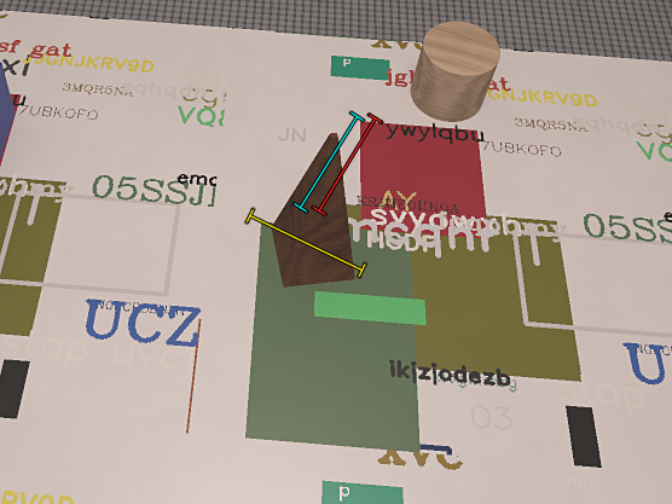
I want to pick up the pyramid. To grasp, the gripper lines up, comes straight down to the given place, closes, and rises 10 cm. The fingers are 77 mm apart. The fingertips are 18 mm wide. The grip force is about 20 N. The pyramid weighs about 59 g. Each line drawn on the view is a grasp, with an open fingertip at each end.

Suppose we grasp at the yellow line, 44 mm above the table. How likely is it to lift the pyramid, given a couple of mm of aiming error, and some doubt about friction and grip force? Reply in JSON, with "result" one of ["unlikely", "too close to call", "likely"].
{"result": "unlikely"}
